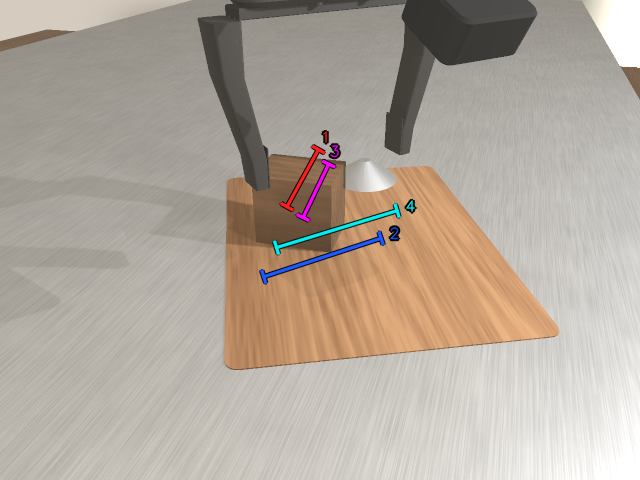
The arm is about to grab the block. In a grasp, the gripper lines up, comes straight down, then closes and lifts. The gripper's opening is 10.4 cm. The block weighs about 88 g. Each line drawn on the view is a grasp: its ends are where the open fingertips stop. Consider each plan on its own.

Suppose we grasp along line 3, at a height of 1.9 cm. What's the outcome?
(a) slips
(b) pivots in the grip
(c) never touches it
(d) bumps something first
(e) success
d

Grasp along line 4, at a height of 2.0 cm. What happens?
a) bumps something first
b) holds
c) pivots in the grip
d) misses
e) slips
e

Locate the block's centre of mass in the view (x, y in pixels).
(300, 202)
